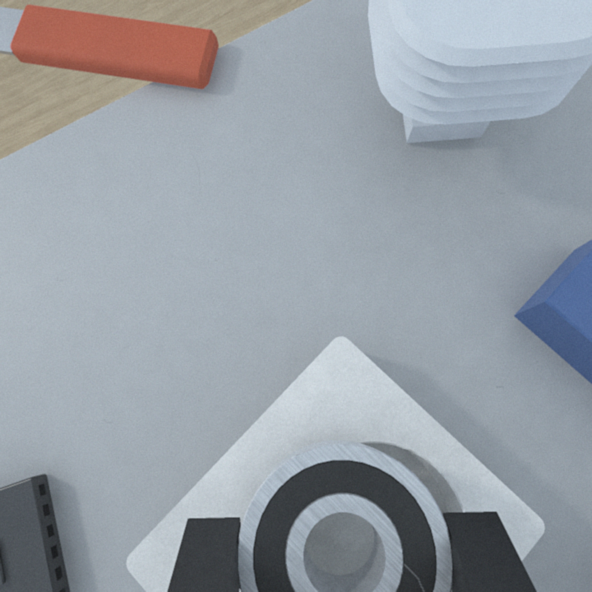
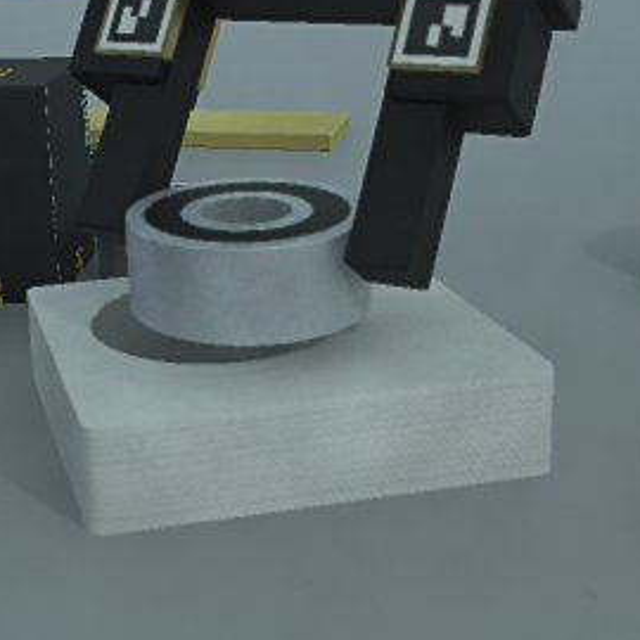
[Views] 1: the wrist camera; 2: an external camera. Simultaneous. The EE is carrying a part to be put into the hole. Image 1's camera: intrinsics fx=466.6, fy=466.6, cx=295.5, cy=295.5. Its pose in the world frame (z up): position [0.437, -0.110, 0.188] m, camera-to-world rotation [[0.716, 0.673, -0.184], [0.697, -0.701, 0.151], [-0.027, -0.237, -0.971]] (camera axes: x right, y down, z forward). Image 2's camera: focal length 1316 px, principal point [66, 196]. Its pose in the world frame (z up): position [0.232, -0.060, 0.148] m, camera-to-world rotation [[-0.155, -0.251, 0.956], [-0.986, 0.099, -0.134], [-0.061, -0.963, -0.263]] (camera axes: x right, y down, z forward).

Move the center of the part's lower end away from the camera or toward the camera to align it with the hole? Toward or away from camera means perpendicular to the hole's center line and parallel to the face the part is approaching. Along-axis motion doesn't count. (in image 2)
Away

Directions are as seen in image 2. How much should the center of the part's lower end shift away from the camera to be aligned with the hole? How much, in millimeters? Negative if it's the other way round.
6.7

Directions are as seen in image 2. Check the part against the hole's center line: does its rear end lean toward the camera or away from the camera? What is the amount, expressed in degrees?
1° toward
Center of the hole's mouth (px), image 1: [377, 536]
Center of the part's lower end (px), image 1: [339, 535]
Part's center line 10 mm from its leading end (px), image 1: [341, 546]
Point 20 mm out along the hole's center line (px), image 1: [391, 560]
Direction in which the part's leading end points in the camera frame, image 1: [0.03, 0.25, 0.97]
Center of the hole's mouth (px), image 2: [207, 317]
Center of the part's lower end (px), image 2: [249, 299]
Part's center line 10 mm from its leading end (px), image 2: [247, 250]
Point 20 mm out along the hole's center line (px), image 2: [204, 221]
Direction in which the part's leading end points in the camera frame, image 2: [0.07, 0.96, 0.28]
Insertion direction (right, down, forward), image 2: [0.06, 0.96, 0.26]
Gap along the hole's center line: 6.2 mm
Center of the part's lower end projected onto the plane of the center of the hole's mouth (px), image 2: [250, 329]
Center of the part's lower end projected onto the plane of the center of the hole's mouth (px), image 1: [337, 529]
